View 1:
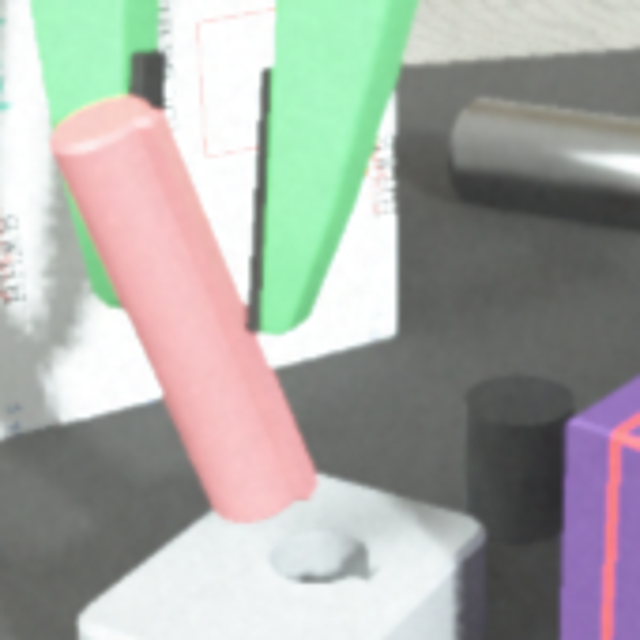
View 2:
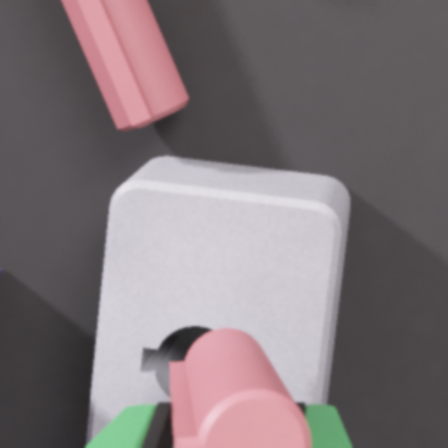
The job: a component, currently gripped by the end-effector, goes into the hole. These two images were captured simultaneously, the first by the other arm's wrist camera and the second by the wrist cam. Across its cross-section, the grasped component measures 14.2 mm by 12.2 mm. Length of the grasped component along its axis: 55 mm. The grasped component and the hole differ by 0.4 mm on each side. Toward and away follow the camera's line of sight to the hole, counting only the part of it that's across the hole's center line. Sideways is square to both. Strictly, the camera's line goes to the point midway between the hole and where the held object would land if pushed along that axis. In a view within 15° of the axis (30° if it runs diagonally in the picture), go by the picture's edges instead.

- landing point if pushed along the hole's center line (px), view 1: x=264, y=559
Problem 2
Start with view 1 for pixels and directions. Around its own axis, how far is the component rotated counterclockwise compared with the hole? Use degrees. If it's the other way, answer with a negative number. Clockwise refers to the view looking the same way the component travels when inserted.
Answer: 7
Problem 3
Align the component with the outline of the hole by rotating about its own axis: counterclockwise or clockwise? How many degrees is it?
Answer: clockwise, 7°
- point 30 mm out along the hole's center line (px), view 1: x=311, y=347
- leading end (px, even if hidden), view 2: x=225, y=369
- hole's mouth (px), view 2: x=195, y=366
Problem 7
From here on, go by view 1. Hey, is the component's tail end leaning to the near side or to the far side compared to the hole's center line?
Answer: near side
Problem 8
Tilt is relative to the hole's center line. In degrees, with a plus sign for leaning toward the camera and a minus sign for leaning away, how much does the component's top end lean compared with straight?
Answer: +5°
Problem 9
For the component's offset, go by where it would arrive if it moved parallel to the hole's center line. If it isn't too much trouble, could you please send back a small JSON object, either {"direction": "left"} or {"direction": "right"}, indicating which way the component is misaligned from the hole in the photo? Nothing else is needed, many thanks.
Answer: {"direction": "left"}
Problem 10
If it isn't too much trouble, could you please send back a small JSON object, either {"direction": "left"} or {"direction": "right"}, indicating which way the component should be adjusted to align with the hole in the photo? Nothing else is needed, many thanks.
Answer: {"direction": "right"}
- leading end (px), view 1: x=261, y=496
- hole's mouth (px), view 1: x=318, y=557
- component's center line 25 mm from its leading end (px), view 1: x=191, y=335
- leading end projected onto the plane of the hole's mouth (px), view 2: x=236, y=346
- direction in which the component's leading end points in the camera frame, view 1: [0.31, 0.79, 0.53]
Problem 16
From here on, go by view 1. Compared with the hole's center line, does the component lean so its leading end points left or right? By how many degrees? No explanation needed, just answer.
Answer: right, 17°
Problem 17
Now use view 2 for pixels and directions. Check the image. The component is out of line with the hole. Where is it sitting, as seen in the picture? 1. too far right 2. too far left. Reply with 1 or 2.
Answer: 1
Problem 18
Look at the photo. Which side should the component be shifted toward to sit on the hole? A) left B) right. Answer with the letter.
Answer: A
